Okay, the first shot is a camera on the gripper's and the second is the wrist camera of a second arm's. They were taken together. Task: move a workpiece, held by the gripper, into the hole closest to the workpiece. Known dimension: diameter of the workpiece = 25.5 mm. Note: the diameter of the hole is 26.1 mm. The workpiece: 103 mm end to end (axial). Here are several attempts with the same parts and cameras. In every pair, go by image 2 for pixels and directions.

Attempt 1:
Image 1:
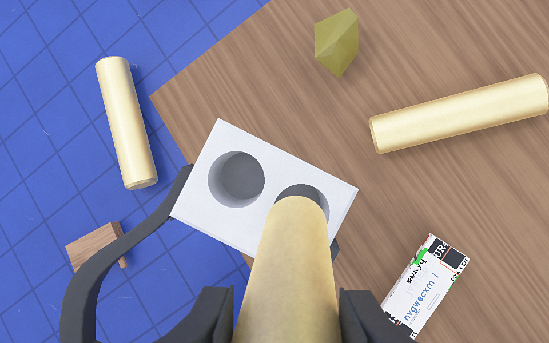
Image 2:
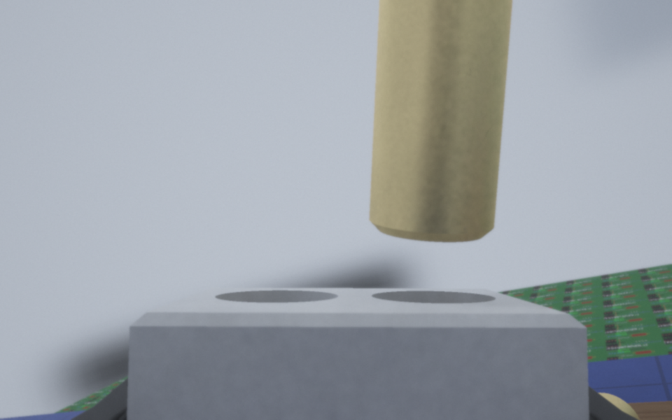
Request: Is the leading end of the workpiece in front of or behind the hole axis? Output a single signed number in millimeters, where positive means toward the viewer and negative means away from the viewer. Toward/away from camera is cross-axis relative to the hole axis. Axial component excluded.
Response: 4.0
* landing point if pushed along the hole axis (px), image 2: [430, 298]

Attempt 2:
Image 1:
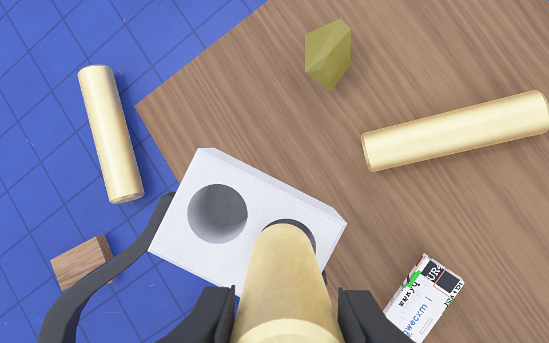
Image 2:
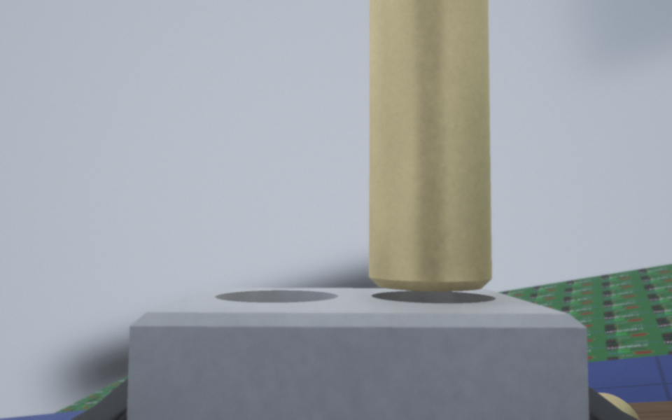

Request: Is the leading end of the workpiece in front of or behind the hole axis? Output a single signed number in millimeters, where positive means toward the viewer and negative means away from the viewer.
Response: 1.8
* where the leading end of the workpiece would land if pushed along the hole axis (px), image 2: [429, 297]

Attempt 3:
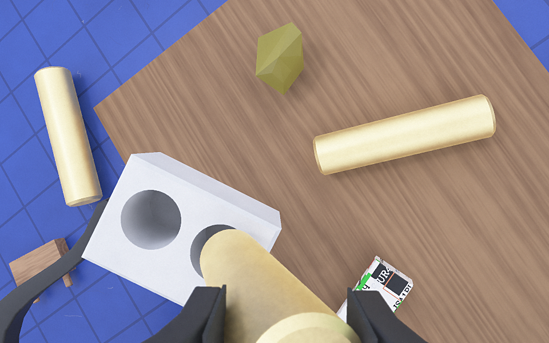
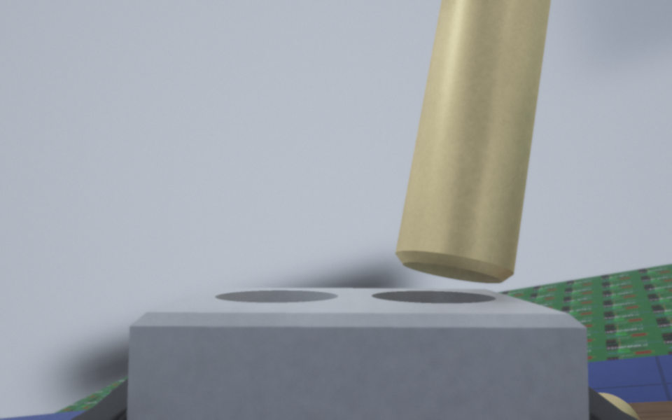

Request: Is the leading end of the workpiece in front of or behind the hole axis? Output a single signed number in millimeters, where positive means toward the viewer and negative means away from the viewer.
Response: -2.5
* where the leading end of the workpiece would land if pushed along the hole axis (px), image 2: [451, 295]

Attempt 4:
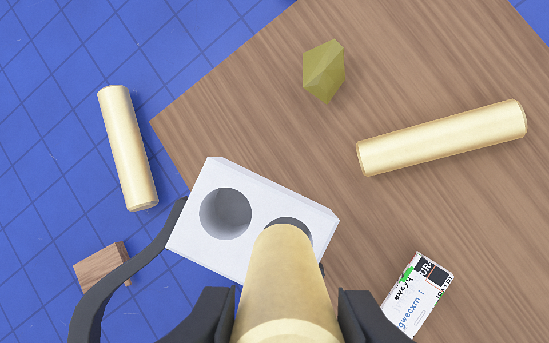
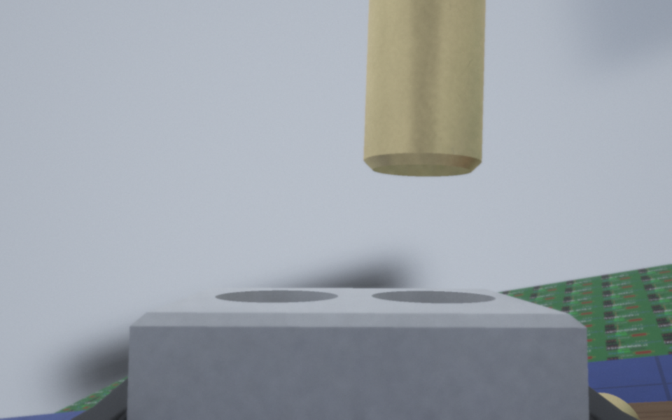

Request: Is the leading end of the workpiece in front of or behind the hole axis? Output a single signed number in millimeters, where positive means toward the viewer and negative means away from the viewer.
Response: -0.3
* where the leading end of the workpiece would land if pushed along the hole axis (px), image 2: [422, 296]

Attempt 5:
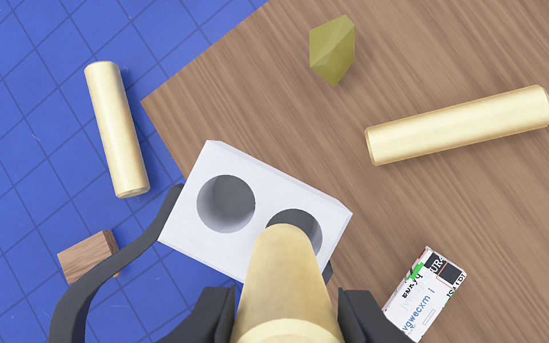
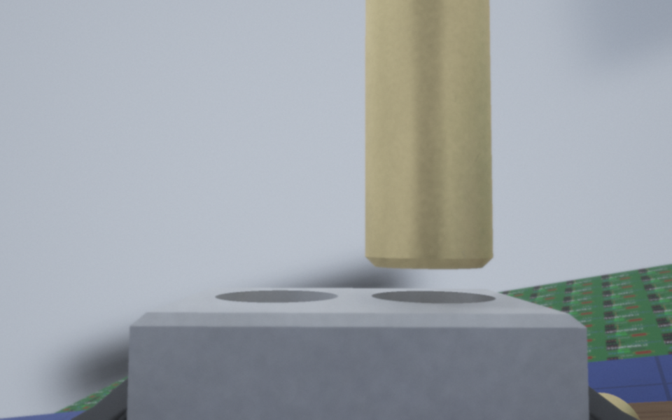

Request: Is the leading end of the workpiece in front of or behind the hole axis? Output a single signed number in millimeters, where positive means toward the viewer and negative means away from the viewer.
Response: 6.6
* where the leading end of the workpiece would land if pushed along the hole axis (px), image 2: [428, 299]

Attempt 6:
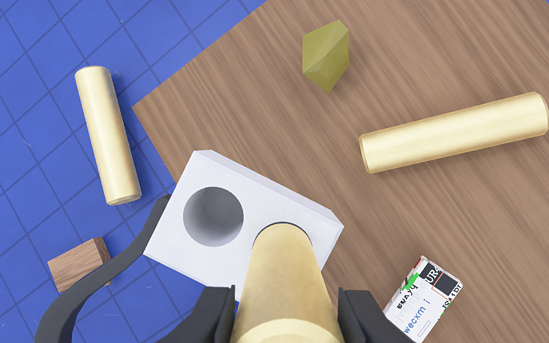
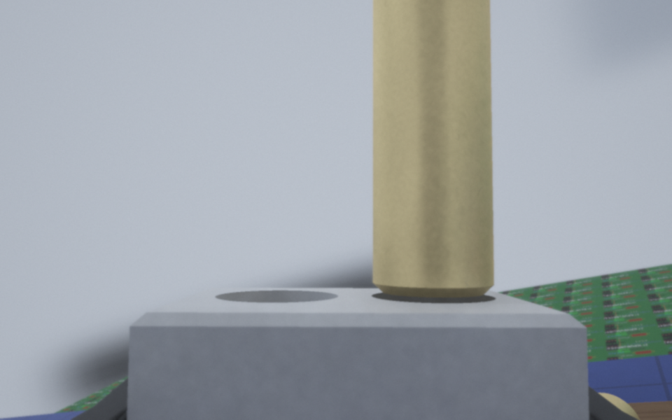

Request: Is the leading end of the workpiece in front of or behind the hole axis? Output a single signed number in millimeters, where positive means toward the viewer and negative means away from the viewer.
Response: 0.0
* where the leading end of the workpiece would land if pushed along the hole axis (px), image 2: [432, 296]
